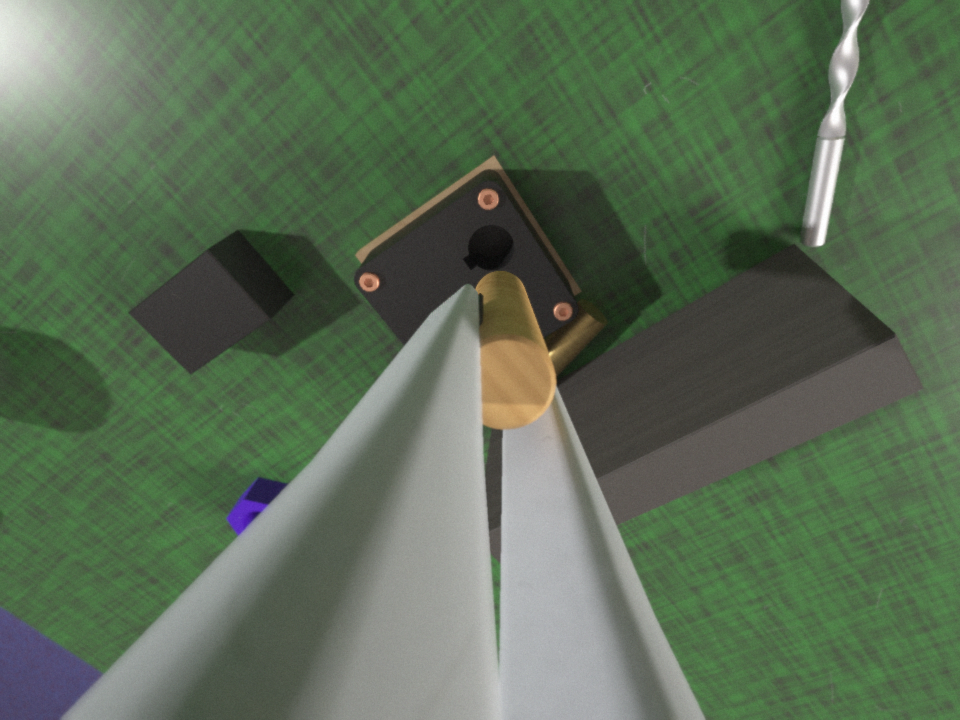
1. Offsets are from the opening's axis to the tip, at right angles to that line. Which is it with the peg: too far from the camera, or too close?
Too far from the camera, 3.9 mm.
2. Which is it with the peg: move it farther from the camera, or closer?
Move it closer to the camera, 3.9 mm.
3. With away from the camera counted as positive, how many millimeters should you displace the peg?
-3.9 mm
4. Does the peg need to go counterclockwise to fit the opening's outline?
No
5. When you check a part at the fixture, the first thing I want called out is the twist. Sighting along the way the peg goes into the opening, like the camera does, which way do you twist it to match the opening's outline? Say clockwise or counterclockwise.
clockwise
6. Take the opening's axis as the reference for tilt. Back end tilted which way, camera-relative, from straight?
Toward the camera.
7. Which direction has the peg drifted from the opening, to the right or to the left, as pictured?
It has drifted to the right.
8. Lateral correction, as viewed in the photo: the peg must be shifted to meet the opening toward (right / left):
Left
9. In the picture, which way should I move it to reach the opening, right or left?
left
